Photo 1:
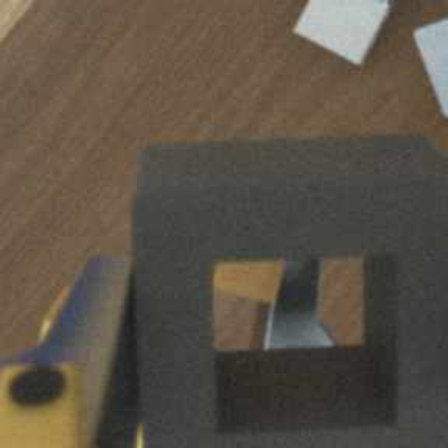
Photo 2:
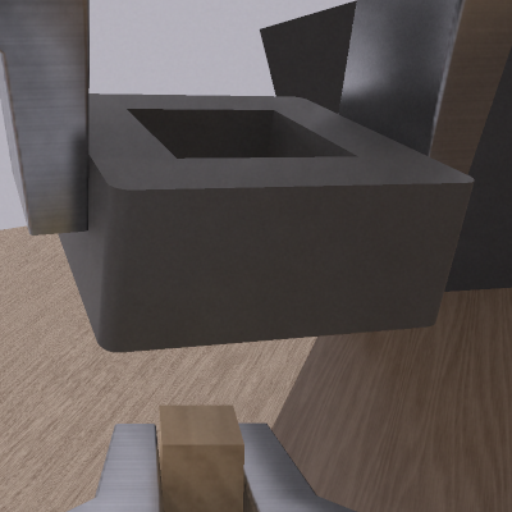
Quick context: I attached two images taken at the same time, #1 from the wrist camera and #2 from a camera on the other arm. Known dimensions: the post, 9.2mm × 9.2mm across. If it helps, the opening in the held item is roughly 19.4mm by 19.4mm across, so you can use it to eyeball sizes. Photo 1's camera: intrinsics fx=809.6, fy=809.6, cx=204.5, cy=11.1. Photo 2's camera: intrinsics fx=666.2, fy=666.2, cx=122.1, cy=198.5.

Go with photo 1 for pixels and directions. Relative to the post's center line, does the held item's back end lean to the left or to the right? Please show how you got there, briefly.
Leading end at (286, 275)
10 mm back along its center line: (298, 317)
If it were straight, that would be at (295, 300)
The difference has a component of 3.3 px to the right
At about 8.91 px/mm, that's 3.3 / 8.91 = 0.4 mm
Its back end leans asin(0.4 / 10) = 2° that way, so its leading end points to the left
So: Right

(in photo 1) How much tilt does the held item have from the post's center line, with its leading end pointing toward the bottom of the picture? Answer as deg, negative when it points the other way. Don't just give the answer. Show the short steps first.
Leading end at (286, 275)
10 mm back along its center line: (298, 317)
If it were straight, that would be at (295, 300)
The difference has a component of 18.1 px toward the bottom of the picture
At about 9.06 px/mm, that's 18.1 / 9.06 = 2.0 mm
Its back end leans asin(2.0 / 10) = 12° that way, so its leading end points toward the top of the picture
So: -12

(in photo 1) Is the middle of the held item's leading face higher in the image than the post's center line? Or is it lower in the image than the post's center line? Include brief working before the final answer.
Leading end at (286, 275), post at (251, 265)
Gap along the axis ≈ 19.0 mm
Pushed straight on, it lands at (273, 240)
Its miss has a component of 25.7 px toward the top of the picture
Scale that way ≈ 6.86 px/mm
Offset = 25.7 / 6.86 = 3.7 mm
So: Higher

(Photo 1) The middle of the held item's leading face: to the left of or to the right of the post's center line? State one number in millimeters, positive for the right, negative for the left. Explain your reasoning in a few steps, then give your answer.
Leading end at (286, 275), post at (251, 265)
Gap along the axis ≈ 19.0 mm
Pushed straight on, it lands at (273, 240)
Its miss has a component of 21.3 px to the right
Scale that way ≈ 6.77 px/mm
Offset = 21.3 / 6.77 = 3.1 mm
So: 3.1

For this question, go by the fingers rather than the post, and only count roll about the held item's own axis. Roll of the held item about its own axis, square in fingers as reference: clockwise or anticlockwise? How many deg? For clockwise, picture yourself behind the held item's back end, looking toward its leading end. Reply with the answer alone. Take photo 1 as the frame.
0 deg

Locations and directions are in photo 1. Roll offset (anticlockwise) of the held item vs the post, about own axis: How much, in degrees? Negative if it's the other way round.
15

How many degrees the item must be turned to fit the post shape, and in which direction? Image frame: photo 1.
15° clockwise
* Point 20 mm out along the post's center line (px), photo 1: (261, 309)
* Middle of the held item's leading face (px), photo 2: (216, 258)
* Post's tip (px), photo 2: (199, 423)
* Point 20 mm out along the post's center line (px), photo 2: (201, 259)
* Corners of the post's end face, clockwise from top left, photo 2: (159, 404), (233, 405), (244, 444), (161, 444)
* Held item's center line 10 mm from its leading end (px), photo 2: (226, 179)
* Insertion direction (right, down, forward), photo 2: [0.01, 0.98, 0.18]
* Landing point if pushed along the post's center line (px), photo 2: (213, 405)
